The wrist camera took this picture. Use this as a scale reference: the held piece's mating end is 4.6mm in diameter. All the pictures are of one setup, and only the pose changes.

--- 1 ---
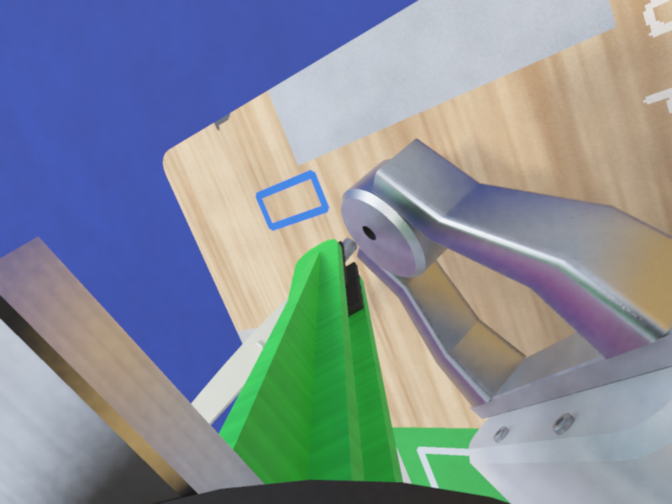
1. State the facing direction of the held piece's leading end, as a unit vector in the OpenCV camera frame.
[0.61, -0.68, 0.41]

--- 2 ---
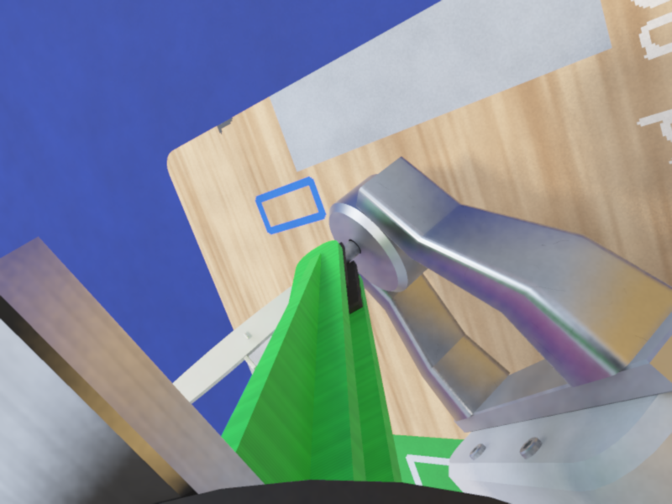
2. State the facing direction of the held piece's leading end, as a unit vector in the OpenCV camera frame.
[0.73, -0.61, 0.31]

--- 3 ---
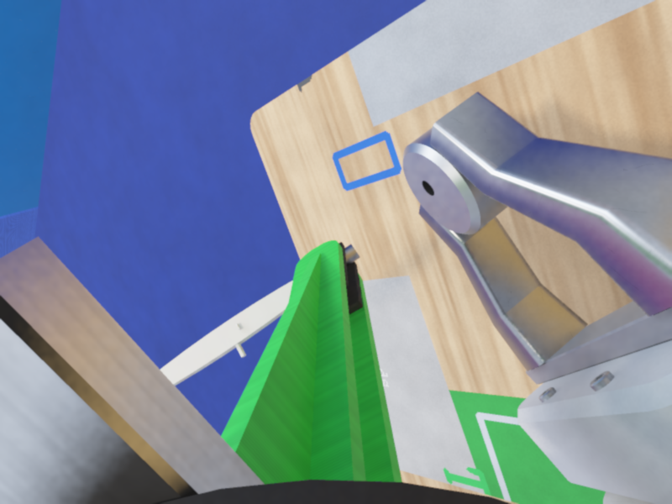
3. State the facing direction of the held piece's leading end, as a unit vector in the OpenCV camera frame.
[0.83, -0.56, -0.06]

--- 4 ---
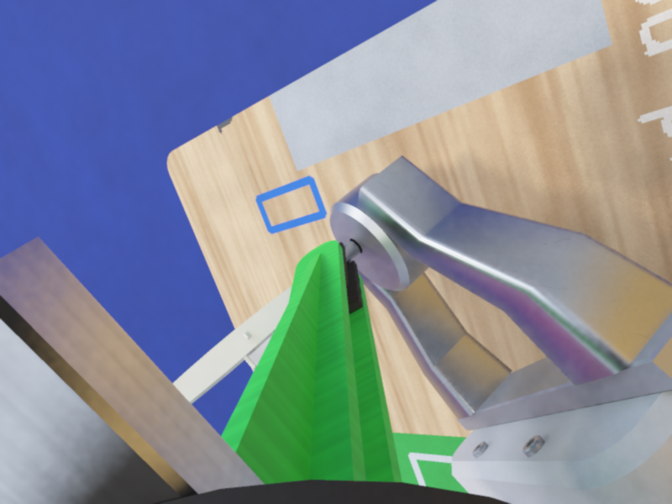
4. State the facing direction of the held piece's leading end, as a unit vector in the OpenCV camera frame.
[0.73, -0.61, 0.31]

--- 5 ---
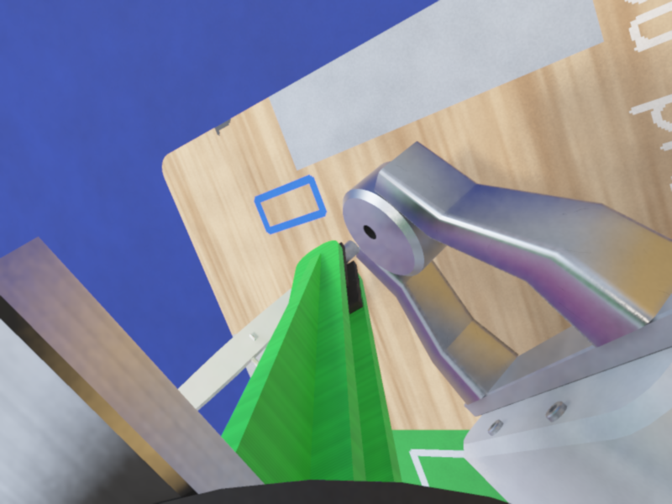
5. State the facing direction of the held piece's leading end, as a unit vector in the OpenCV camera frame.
[0.67, -0.61, 0.42]

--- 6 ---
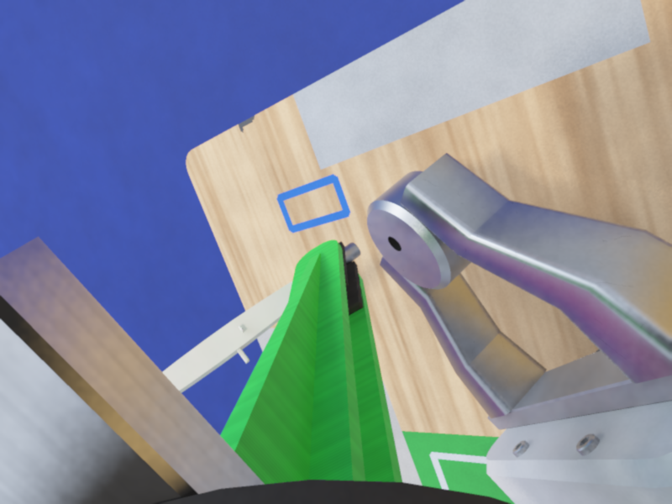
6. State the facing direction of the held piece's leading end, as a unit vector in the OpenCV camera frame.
[0.77, -0.55, 0.33]

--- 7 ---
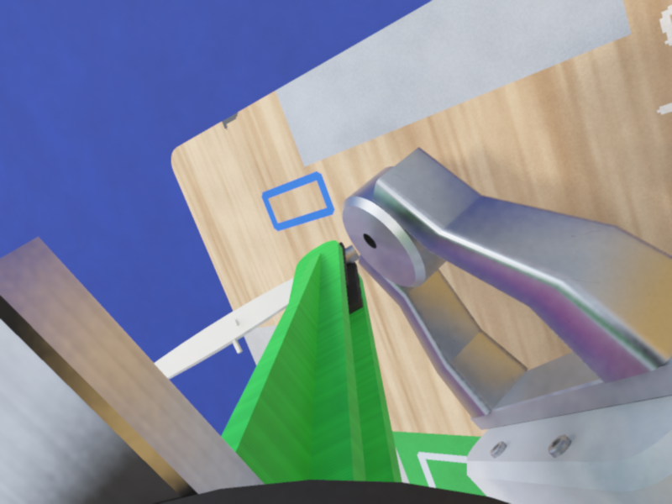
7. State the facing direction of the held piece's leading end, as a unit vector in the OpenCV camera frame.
[0.85, -0.52, -0.07]

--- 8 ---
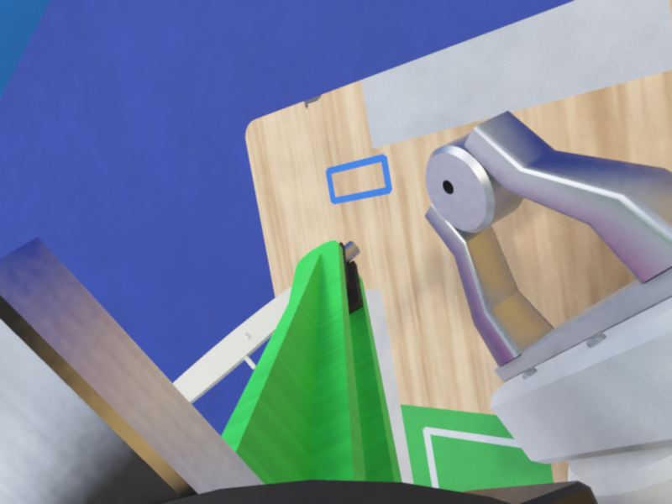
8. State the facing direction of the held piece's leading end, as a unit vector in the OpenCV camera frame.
[0.73, -0.61, 0.31]
